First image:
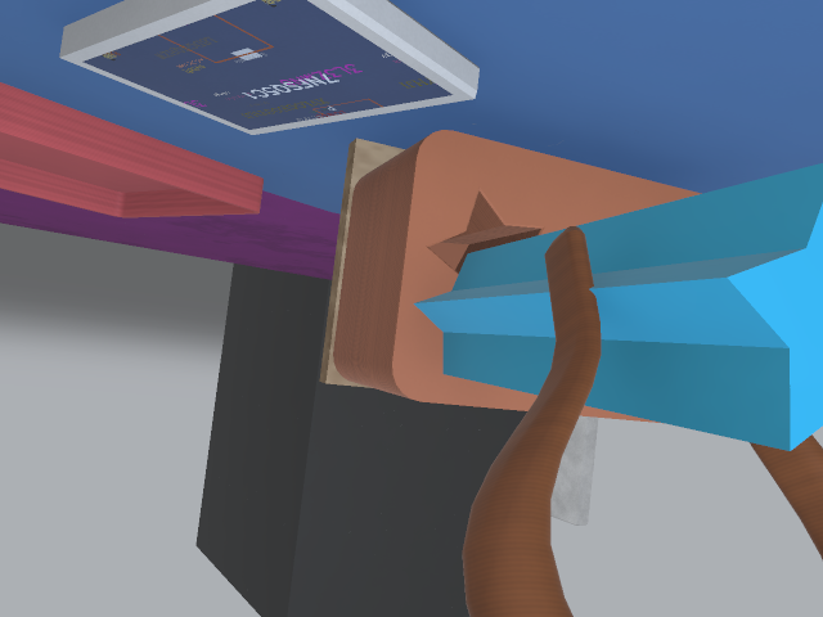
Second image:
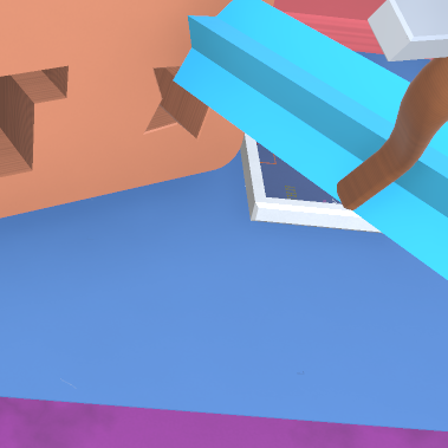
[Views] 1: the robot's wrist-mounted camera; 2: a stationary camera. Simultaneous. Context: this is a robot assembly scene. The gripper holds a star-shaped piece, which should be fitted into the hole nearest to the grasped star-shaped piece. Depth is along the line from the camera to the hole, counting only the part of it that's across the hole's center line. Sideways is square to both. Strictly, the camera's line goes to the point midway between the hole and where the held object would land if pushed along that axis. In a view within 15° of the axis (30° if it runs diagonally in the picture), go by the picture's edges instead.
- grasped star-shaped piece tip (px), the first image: (473, 317)
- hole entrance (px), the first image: (491, 258)
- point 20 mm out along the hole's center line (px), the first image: (529, 251)
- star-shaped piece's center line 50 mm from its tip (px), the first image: (564, 316)
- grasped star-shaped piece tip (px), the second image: (215, 44)
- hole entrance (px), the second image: (191, 94)
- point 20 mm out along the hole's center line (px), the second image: (224, 123)
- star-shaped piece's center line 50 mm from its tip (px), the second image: (326, 115)
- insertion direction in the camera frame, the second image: [-0.42, -0.61, 0.67]
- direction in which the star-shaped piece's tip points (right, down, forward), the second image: [-0.50, -0.59, 0.64]
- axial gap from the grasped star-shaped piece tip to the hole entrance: 2 mm
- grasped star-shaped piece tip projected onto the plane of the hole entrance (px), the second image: (212, 41)
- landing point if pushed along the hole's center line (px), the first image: (469, 317)
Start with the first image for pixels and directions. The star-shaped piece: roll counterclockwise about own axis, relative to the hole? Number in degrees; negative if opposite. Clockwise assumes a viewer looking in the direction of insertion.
-5.2
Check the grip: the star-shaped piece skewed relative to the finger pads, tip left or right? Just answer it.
right
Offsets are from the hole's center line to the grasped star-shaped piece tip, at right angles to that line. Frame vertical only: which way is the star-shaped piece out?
Toward the bottom
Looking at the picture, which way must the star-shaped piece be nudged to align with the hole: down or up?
Up
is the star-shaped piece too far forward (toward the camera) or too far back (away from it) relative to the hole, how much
too far forward, 8 mm
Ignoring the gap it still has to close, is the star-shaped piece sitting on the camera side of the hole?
Yes
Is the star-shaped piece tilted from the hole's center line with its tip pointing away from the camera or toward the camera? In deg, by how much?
away, 5.1°
